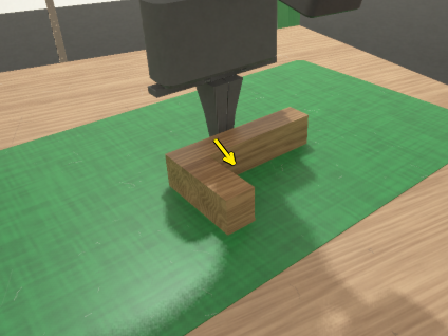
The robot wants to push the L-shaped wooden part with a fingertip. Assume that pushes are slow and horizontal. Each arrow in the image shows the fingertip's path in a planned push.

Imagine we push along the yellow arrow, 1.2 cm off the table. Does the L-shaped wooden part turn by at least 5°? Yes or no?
No
